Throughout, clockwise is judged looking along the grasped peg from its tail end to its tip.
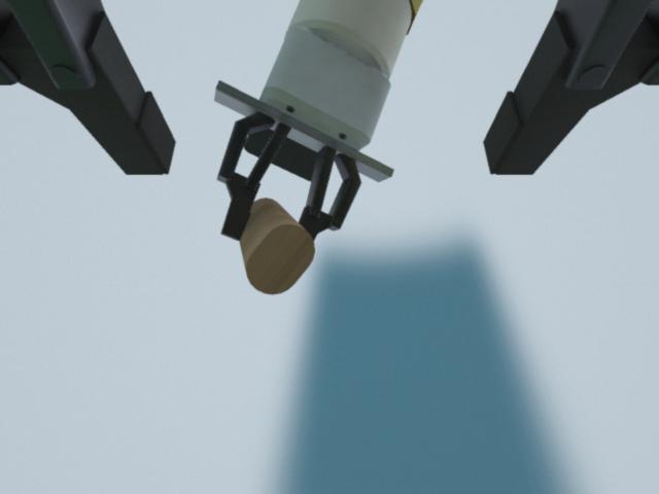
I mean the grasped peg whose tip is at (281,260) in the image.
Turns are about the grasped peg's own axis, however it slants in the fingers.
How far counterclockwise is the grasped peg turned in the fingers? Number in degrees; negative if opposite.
15
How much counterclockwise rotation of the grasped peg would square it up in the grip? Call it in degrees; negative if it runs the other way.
-15
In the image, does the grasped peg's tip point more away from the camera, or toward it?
toward
